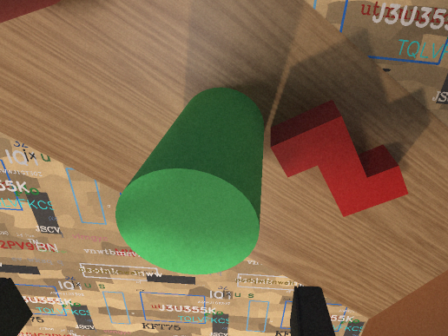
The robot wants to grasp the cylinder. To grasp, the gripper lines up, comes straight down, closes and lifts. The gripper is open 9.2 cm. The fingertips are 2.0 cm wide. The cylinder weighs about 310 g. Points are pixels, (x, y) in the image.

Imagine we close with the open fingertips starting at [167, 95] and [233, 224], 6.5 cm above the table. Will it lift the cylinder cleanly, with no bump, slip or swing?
Yes
